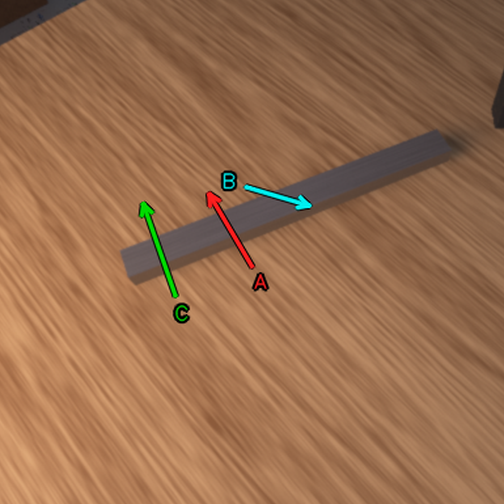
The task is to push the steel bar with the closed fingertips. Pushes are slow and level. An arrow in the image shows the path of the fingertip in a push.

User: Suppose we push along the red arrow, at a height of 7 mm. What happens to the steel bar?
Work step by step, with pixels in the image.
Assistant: The push goes from (252, 266) to (209, 194).
In the image, it goes mostly up.
The center of mass is at (295, 202).
The push's line passes left of the center of mass.
Pushing up, left of the center of mass, turns it clockwise.
Answer: It slides, and turns clockwise by about 25° (seen from above).
